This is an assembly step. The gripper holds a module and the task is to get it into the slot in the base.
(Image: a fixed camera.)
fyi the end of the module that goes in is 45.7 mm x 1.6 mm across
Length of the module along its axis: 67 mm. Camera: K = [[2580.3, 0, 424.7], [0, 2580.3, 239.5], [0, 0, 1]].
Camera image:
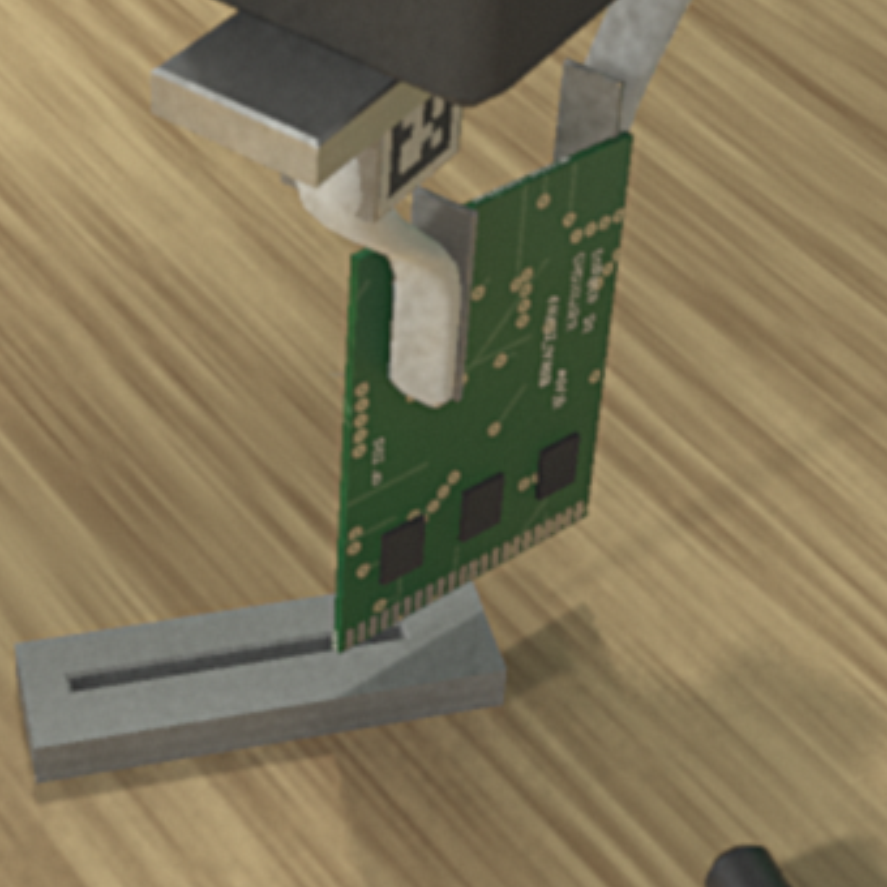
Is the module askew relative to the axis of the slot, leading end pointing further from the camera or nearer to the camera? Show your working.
Leading end at (464, 581)
50 mm back along its center line: (488, 297)
If it were straight, that would be at (490, 306)
The difference has a component of 9.1 px further from the camera
At about 5.02 px/mm, that's 9.1 / 5.02 = 1.8 mm
Its tail end leans asin(1.8 / 50) = 2° that way, so its leading end points nearer to the camera
Answer: nearer
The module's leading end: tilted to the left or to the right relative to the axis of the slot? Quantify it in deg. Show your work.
Leading end at (464, 581)
50 mm back along its center line: (488, 297)
If it were straight, that would be at (490, 306)
The difference has a component of 1.6 px to the left
At about 7.82 px/mm, that's 1.6 / 7.82 = 0.2 mm
Its tail end leans asin(0.2 / 50) = 0° that way
Answer: 0°
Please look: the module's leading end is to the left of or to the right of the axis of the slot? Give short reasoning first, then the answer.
Leading end at (464, 581), slot at (239, 655)
Gap along the axis ≈ 5.9 mm
Pushed straight in, it lands at (461, 610)
Its miss has a component of 219.0 px to the right
Scale that way ≈ 7.18 px/mm
Offset = 219.0 / 7.18 = 30.5 mm
Answer: right
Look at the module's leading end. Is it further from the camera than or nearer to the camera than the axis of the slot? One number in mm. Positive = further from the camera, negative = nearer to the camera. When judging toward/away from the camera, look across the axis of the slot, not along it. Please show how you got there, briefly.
Leading end at (464, 581), slot at (239, 655)
Gap along the axis ≈ 5.9 mm
Pushed straight in, it lands at (461, 610)
Its miss has a component of 57.2 px further from the camera
Scale that way ≈ 5.33 px/mm
Offset = 57.2 / 5.33 = 10.7 mm
Answer: 10.7
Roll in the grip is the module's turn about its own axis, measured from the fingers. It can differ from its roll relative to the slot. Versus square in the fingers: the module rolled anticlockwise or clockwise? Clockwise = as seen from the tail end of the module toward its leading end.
clockwise
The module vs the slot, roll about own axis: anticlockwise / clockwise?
anticlockwise
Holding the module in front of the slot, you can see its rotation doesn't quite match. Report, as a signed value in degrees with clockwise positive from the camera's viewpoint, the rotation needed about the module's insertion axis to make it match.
+25 degrees
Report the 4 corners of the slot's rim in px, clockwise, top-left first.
(68, 675), (401, 622), (406, 636), (71, 690)
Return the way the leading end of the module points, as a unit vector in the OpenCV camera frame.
[-0.05, 0.80, 0.59]
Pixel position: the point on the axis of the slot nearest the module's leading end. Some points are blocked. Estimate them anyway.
(239, 626)
